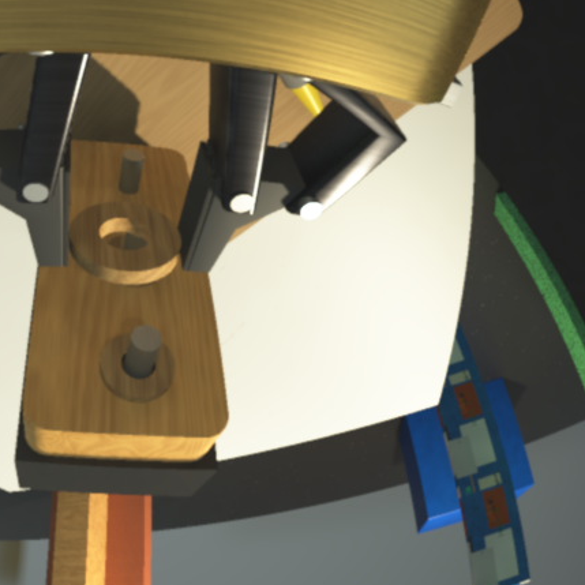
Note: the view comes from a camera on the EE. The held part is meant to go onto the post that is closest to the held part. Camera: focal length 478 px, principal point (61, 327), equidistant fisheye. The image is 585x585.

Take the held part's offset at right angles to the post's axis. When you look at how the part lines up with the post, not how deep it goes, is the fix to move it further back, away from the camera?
Yes
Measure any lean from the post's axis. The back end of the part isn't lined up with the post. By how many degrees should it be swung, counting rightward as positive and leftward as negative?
+3°
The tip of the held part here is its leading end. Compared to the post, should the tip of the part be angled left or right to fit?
Left.
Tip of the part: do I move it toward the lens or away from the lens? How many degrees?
Away from the lens, 5°
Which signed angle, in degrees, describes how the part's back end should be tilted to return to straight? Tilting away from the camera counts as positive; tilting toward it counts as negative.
-5°
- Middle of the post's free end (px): (146, 338)
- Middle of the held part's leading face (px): (123, 246)
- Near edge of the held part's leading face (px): (112, 283)
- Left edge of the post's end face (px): (131, 334)
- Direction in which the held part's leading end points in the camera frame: [-0.01, 0.65, 0.76]
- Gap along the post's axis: 43.1 mm
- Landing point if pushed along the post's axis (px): (105, 346)
